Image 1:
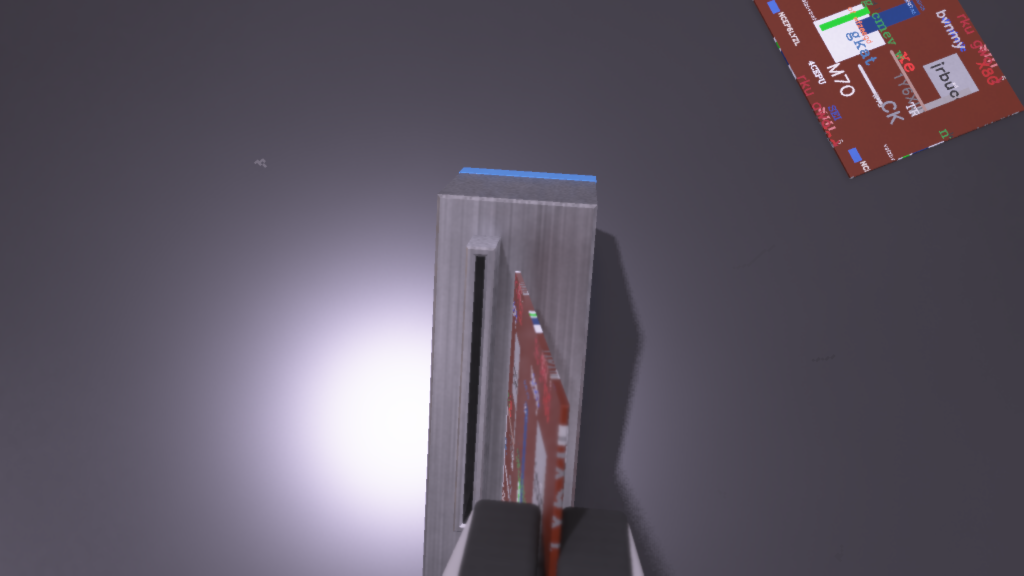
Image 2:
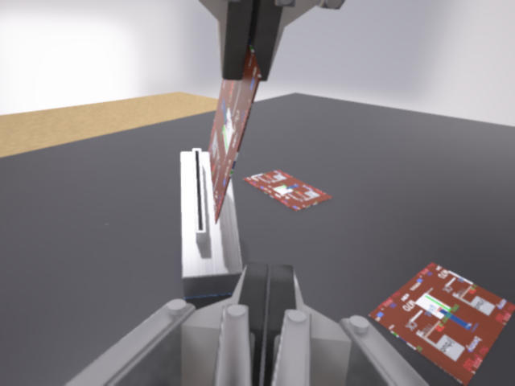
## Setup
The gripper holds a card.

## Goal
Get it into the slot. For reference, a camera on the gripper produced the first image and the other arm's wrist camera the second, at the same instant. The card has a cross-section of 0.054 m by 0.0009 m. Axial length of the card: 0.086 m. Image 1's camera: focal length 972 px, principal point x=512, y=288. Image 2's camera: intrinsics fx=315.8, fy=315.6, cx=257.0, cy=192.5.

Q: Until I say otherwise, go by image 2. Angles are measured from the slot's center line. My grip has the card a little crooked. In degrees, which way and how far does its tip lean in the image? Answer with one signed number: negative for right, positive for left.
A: 6°

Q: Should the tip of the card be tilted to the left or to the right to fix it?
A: The tip should be tilted to the right.

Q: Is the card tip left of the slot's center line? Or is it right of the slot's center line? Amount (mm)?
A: 7.5 mm right

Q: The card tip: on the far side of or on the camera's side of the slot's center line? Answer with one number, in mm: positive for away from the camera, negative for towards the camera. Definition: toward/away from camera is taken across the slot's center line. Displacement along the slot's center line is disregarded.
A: -0.6

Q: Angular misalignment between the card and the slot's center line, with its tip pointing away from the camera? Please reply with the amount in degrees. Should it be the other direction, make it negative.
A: -5

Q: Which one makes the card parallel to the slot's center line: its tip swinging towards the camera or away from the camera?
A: Away
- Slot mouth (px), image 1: x=473, y=395
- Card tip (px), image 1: x=509, y=411
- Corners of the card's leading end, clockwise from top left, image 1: x=514, y=278, x=519, y=278, x=503, y=538, x=499, y=538
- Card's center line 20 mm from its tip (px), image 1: x=514, y=446
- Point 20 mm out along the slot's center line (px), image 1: x=460, y=434
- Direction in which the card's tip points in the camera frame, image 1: [-0.05, -0.17, 0.98]
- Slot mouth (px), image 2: x=198, y=186
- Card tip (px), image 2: x=212, y=184
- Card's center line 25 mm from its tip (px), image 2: x=219, y=153
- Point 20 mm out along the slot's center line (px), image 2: x=198, y=165
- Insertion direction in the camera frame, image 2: [-0.16, 0.55, 0.82]
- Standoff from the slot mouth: 3.9 mm
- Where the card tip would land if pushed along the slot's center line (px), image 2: x=211, y=188
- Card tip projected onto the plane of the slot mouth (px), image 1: x=510, y=404
